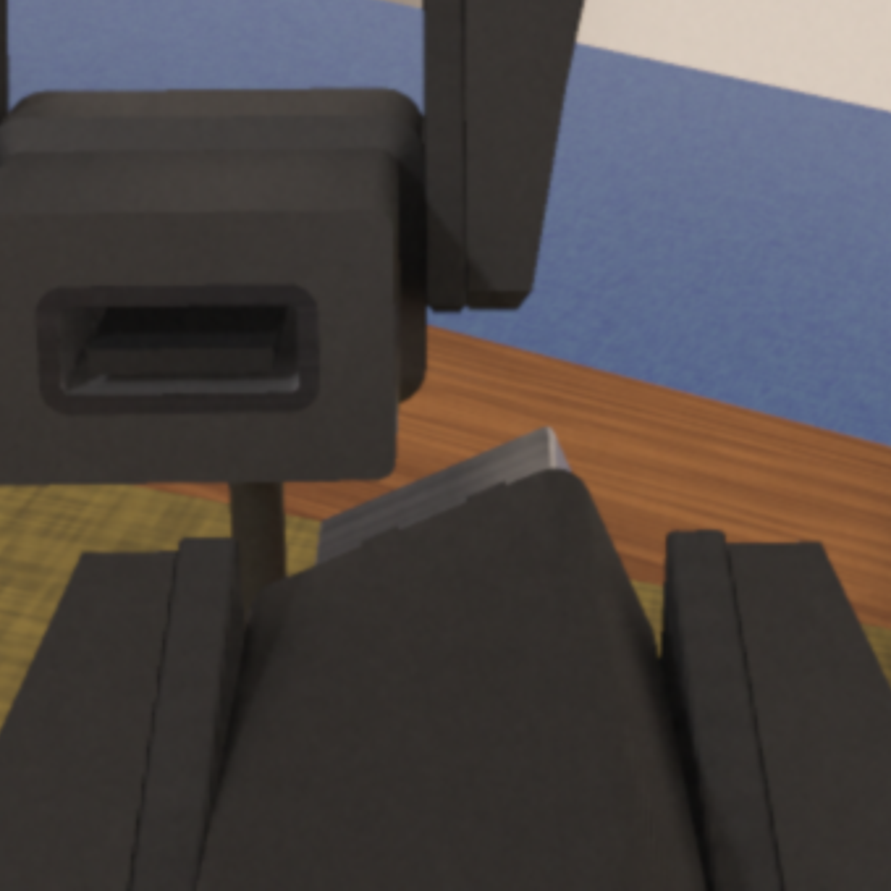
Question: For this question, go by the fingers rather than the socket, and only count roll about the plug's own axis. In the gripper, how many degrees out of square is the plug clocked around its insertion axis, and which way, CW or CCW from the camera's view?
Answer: 23° CCW
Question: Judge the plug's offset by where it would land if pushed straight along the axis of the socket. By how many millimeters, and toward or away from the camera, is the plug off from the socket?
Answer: 2 mm away from the camera.
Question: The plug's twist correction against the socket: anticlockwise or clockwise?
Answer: The twist correction is clockwise.
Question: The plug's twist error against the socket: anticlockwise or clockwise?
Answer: The twist error is anticlockwise.
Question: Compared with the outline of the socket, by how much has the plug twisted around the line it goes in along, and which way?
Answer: Anticlockwise, 23°.
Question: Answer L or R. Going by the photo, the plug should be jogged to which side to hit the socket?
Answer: L
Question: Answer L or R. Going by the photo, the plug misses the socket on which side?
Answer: R
